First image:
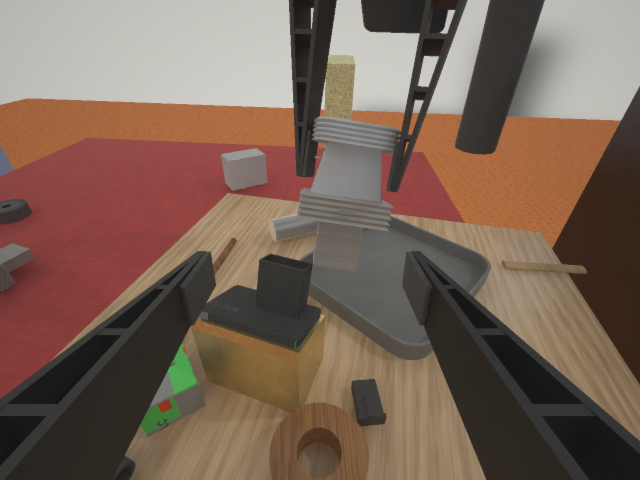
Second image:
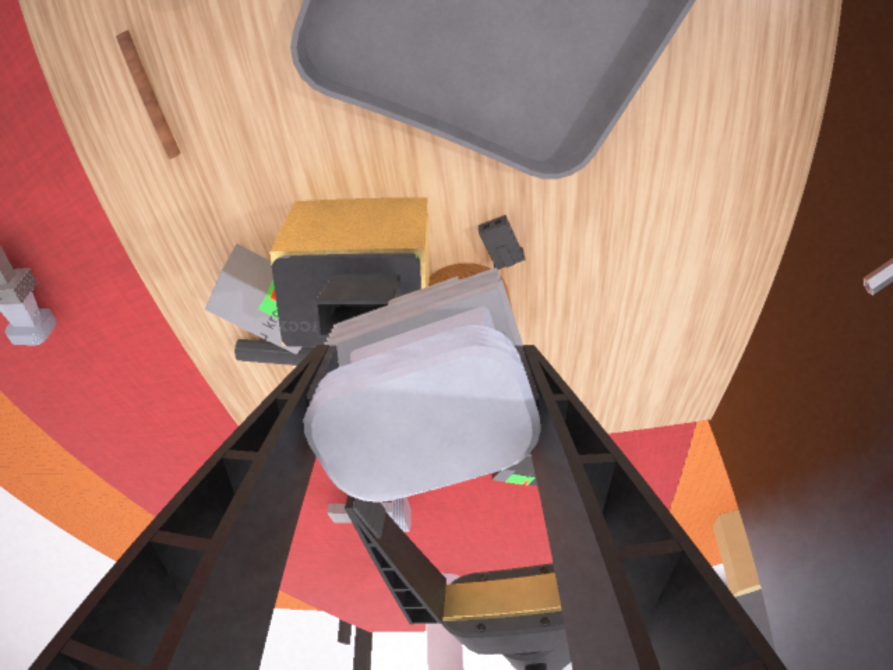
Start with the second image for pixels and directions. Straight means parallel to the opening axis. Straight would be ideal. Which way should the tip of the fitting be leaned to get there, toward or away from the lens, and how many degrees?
Toward the lens, 2°

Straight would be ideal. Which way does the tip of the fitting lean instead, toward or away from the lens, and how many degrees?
Away from the lens, 2°

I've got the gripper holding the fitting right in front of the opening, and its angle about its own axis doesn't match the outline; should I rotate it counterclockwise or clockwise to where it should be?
Rotate it 20° clockwise.

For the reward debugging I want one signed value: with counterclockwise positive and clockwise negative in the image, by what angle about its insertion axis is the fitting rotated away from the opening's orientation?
20°

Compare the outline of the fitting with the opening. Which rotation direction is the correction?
Clockwise

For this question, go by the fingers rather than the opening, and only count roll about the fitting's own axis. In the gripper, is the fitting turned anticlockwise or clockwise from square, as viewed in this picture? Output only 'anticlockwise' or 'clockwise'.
anticlockwise

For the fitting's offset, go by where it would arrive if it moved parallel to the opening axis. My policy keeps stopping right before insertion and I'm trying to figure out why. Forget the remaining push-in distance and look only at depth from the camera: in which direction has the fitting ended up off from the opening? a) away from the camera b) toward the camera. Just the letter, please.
b

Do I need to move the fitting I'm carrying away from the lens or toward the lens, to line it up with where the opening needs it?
I need to move it away from the lens.

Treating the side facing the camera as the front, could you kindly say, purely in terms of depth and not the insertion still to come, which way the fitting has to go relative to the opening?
Toward the back

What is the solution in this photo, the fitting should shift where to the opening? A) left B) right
A

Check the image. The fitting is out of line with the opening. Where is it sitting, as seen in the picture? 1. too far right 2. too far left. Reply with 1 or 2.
1
